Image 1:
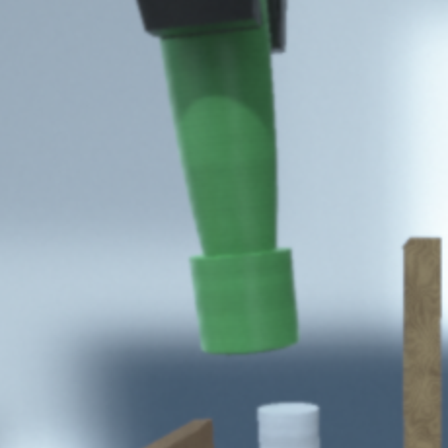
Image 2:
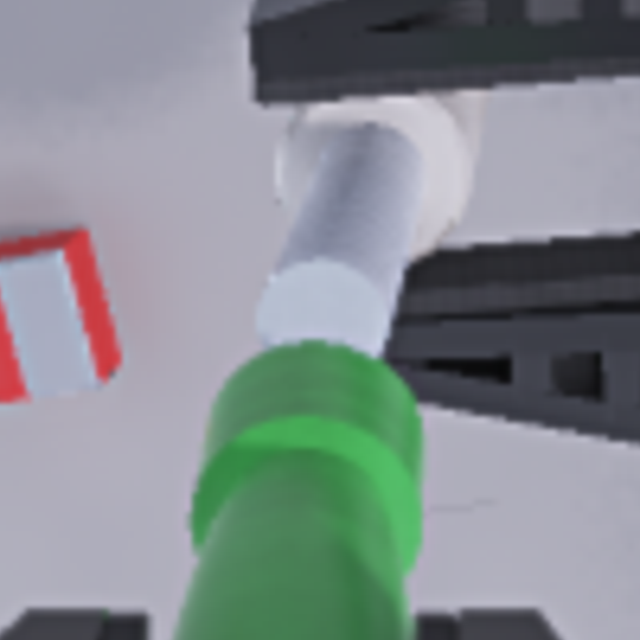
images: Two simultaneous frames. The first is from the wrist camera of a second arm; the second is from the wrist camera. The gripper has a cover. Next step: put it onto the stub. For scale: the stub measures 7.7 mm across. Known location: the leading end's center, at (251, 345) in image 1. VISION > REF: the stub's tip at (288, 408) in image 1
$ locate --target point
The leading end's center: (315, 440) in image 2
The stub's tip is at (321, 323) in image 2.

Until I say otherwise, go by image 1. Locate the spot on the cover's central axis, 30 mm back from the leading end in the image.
(219, 76)
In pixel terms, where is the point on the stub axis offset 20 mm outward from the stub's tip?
(282, 244)
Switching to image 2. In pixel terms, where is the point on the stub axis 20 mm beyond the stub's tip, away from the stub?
(281, 440)
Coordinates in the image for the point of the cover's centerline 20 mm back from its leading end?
(298, 600)
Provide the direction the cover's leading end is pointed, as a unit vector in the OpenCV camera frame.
[0.04, -0.42, 0.90]
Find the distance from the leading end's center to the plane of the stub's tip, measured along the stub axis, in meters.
0.0080 m
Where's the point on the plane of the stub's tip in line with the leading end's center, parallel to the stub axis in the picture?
(329, 393)
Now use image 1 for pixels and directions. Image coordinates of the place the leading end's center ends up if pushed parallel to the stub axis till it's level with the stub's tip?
(254, 409)
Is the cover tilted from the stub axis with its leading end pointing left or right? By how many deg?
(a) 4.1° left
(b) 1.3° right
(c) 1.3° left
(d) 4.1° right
d
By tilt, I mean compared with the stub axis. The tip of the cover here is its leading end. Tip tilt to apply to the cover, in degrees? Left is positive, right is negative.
+4.1°
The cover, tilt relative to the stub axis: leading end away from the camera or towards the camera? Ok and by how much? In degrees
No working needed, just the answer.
Away, 3.0°
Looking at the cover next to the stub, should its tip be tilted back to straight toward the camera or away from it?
Its tip should be tilted back toward the camera.
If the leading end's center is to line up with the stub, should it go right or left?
Right
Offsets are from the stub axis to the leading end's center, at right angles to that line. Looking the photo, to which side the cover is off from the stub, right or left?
Left
